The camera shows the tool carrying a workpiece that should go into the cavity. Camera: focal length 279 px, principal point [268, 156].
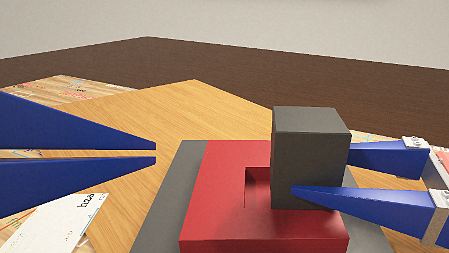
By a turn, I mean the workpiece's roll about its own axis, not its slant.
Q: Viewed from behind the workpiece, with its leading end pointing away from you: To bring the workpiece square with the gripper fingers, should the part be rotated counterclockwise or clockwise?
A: Clockwise
